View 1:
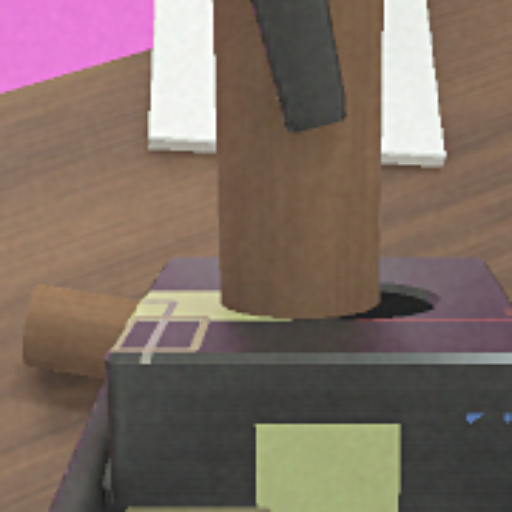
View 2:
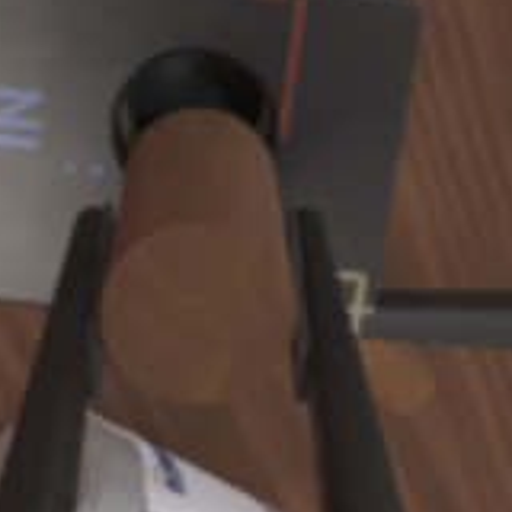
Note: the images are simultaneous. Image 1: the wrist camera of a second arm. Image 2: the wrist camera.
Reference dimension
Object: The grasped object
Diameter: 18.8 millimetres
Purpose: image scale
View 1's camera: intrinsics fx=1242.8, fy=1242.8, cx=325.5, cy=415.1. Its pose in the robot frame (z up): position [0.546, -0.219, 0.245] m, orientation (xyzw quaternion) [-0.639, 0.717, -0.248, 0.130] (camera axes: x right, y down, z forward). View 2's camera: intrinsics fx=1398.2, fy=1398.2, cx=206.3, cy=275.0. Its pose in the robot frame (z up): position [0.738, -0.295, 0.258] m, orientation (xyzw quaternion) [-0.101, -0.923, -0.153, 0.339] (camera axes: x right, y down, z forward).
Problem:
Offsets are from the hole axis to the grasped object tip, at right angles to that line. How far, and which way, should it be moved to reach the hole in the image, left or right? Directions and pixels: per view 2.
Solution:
1 mm left
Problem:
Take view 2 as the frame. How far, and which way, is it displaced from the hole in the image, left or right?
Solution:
1 mm right
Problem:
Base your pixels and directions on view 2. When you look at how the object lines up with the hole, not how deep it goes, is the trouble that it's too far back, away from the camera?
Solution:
Yes
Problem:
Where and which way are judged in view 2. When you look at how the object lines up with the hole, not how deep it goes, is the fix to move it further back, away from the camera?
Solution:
No
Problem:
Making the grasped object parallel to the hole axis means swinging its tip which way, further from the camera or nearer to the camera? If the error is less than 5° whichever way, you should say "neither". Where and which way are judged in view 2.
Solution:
neither
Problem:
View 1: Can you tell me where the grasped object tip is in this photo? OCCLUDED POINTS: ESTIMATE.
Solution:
[300, 300]
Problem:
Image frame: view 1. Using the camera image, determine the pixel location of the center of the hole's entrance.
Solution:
[353, 299]
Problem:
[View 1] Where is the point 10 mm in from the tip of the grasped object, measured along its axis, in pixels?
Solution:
[299, 215]
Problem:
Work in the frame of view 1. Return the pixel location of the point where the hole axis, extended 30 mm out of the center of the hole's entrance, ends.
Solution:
[355, 36]
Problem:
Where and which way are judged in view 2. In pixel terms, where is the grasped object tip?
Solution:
[199, 181]
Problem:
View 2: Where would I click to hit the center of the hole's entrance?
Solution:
[194, 130]
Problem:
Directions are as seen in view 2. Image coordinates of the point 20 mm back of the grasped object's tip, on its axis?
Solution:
[199, 233]
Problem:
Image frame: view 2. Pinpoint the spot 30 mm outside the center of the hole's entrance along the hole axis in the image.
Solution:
[193, 204]
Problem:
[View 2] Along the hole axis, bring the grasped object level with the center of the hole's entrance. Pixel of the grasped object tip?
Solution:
[199, 181]
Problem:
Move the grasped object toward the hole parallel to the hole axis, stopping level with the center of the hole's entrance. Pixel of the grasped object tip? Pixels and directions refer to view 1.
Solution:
[300, 301]
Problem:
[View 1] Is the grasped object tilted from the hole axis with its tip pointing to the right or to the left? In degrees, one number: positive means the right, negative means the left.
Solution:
0
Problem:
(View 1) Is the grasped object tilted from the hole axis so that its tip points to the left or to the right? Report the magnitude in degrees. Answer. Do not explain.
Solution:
0°
